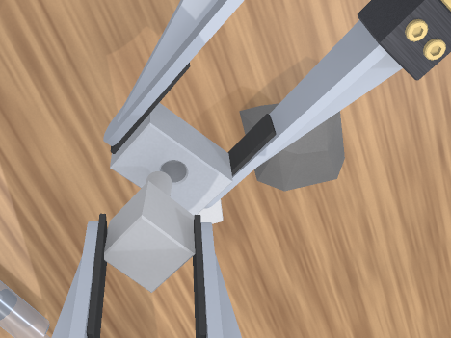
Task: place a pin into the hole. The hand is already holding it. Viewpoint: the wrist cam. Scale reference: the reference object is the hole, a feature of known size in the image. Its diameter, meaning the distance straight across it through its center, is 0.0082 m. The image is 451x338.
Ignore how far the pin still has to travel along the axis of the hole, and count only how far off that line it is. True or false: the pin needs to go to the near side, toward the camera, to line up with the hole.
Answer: True

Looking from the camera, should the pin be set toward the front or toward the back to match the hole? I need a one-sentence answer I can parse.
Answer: It should be set toward the front.

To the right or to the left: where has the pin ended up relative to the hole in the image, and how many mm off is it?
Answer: To the left, 4.3 mm

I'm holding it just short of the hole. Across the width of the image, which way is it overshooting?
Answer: To the left.

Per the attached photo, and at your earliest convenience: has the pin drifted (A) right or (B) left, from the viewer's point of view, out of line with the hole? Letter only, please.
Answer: B

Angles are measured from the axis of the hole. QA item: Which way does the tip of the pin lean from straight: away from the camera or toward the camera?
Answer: The tip leans 7° away from the camera.

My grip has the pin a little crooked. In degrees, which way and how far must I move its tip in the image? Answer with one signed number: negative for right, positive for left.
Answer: 4°

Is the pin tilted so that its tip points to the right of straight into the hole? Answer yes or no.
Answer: yes
